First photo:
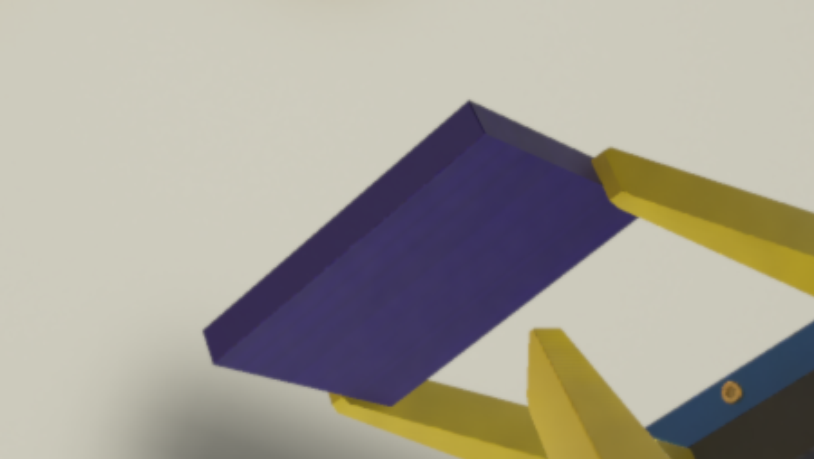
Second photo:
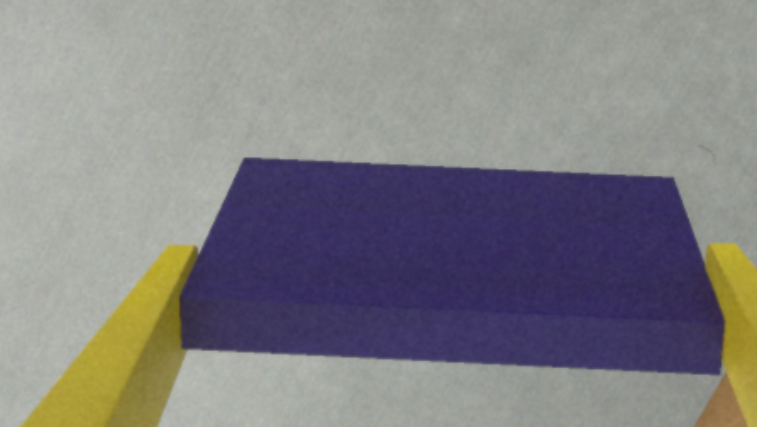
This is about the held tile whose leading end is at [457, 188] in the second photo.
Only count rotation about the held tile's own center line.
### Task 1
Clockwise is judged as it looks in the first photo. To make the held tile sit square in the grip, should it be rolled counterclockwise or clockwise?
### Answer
clockwise

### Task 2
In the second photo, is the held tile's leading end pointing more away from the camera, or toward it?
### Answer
away

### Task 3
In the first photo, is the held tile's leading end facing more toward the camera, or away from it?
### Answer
toward
